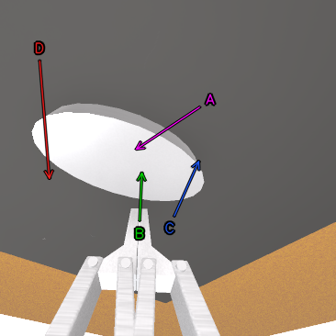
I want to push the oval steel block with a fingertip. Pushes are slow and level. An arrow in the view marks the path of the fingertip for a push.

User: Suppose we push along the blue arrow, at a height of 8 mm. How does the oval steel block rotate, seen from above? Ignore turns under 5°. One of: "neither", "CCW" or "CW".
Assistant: CCW
